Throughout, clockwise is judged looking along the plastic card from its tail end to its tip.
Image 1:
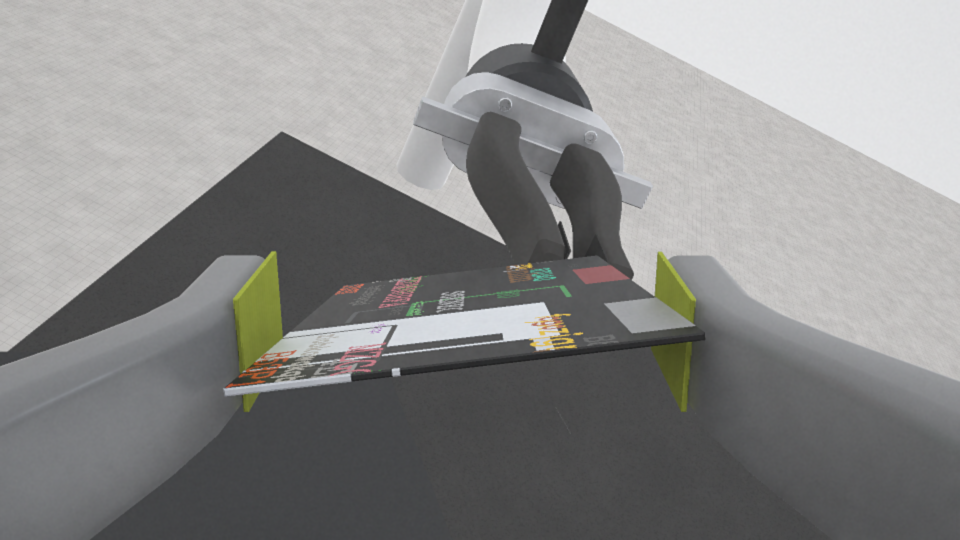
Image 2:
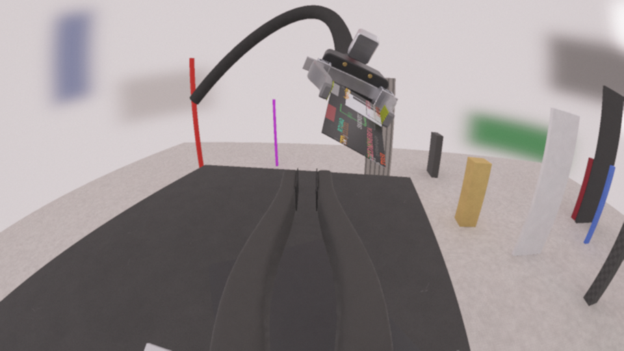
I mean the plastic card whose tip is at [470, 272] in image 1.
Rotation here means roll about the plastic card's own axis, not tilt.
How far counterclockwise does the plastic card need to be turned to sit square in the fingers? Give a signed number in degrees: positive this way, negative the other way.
-7
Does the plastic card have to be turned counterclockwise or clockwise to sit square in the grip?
Clockwise
